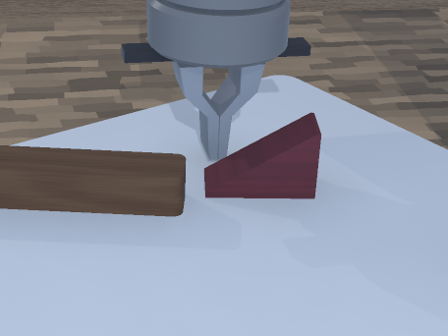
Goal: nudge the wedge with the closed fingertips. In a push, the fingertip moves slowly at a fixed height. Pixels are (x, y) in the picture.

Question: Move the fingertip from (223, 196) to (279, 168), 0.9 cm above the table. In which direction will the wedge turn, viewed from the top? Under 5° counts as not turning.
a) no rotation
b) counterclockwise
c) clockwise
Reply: c
